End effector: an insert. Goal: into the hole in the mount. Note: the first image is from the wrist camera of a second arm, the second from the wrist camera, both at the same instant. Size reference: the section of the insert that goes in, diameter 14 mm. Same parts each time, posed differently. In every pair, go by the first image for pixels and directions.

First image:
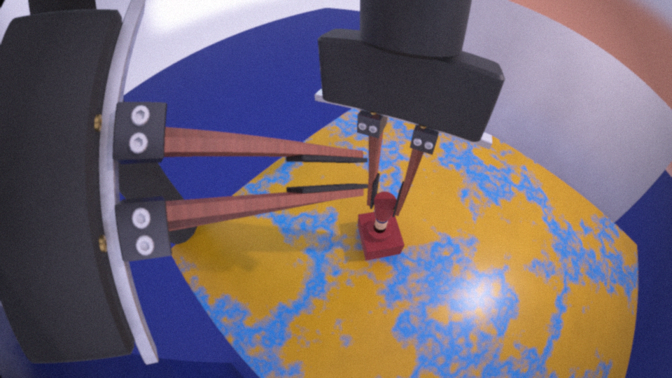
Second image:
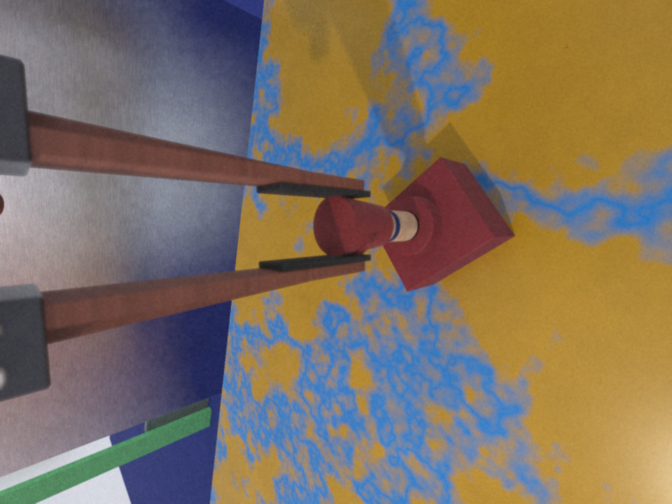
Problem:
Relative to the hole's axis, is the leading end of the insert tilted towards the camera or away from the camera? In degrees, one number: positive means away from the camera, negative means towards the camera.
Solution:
-0.1

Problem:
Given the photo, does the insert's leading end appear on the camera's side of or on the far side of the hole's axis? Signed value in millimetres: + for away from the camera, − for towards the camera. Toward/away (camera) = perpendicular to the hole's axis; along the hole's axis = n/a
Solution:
2

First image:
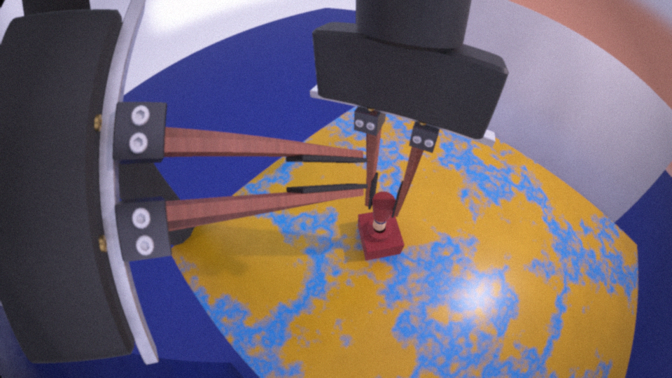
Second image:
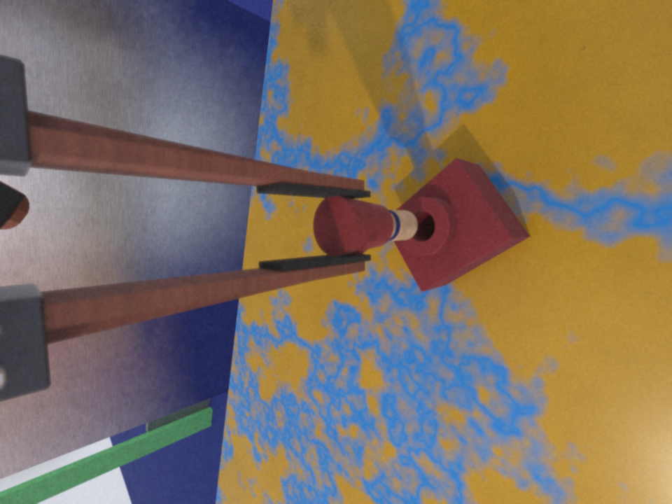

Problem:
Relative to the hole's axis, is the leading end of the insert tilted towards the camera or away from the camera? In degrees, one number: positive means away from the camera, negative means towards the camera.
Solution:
0.0

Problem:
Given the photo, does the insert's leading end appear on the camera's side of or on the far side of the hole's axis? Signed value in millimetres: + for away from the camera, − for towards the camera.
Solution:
-3
